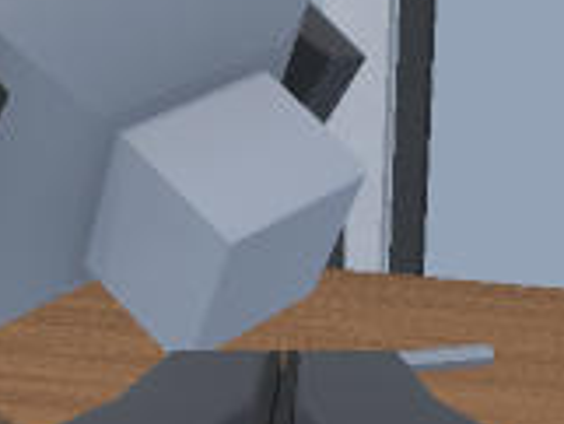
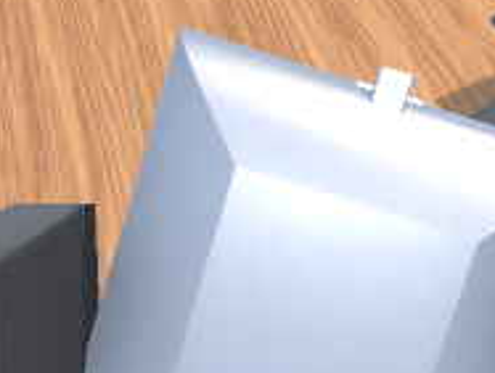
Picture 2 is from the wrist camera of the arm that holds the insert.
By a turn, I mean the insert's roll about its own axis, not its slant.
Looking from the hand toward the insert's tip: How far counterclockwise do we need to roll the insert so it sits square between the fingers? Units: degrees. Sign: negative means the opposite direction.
18

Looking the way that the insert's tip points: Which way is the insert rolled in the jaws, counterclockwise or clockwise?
Clockwise

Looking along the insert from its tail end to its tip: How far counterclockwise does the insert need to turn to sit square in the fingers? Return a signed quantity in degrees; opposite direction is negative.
18

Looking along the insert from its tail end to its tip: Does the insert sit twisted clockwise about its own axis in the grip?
Yes
